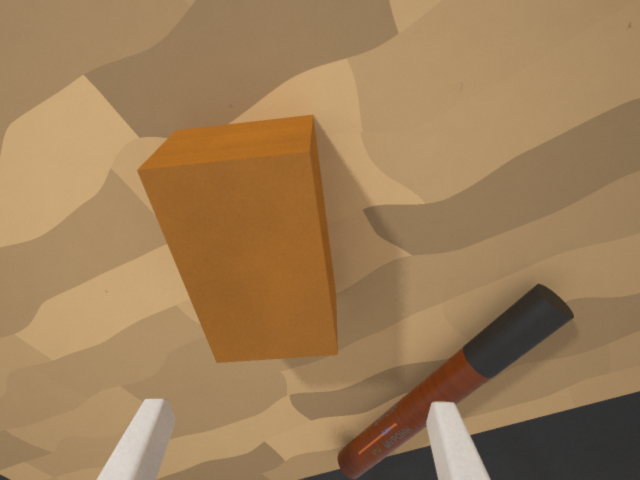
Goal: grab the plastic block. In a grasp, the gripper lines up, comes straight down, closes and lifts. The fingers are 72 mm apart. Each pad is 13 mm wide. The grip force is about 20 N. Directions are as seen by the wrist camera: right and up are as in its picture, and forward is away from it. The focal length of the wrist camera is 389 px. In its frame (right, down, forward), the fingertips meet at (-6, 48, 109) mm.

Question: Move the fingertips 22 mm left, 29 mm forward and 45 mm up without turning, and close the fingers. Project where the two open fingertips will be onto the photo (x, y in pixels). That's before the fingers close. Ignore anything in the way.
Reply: (142, 246) and (344, 247)

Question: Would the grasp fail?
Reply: No.

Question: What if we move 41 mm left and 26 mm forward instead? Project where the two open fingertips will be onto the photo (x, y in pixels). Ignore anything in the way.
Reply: (81, 376) and (288, 379)
